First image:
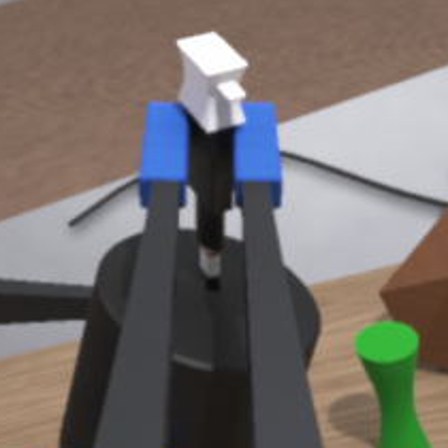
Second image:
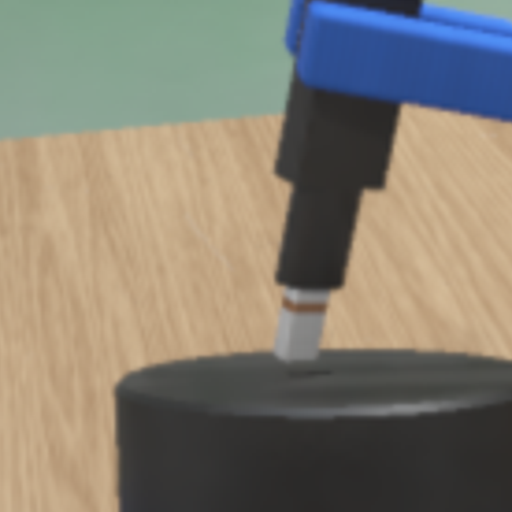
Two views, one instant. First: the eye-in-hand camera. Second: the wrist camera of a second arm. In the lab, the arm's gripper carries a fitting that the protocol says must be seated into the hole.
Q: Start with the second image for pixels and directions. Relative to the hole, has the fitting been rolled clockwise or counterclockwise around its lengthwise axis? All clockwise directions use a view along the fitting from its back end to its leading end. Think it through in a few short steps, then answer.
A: Across its leading end, its midline runs from [277, 356] to [312, 355]
Matched to the hole, that would run from [274, 352] to [315, 359]
So it's rolled about 27° counterclockwise
Answer: counterclockwise
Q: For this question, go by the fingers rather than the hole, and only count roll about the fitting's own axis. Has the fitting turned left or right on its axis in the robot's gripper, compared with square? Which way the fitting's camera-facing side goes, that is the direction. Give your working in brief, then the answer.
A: Across its leading end, its midline runs from [277, 356] to [312, 355]
Square in the fingers, that would run from [274, 352] to [315, 359]
So it's rolled about 27° right
Answer: right
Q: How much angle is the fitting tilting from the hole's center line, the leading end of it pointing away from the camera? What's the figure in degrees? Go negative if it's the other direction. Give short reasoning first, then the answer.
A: If it were straight, the fitting would be seen about 83° from end-on
It's seen about 71° from end-on
Its back end leans 83 - 71 = 12° closer to the camera, so its leading end points farther from the camera
Answer: +12
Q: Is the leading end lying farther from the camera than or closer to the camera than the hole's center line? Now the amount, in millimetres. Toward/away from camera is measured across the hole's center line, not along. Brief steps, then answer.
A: The second image: leading end at [294, 355], hole at [310, 373]
The first image: leading end at [209, 269], hole at [213, 284]
Let g be the gap along the axis, d the offset away from the second image's camera, and s the offset to the right in the second image
s ≈ -1.7 mm
In the second image it looks 2.0 mm out along the axis: 0.99 g + 0.14 d = 2.0
In the first image it looks -1.5 mm across the axis (right is positive): 1.0 d + 0.08 s = -1.5
Solving: g = 2.2 mm, d = -1.4 mm
Answer: 1.4 mm closer
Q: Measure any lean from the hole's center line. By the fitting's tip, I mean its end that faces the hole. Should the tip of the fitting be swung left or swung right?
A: It should be swung right.
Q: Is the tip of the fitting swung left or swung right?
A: It's swung left.
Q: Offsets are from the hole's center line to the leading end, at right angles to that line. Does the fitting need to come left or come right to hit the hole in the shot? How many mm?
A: Right, 1.7 mm
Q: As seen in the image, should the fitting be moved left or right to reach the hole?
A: Right
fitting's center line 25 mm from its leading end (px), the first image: [210, 172]
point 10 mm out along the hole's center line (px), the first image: [224, 242]
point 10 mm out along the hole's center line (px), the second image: [309, 282]
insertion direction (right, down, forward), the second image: [0.01, 0.99, 0.15]
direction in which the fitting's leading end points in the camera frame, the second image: [-0.19, 0.92, 0.35]
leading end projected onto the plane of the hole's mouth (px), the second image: [295, 375]
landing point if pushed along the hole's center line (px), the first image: [207, 277]
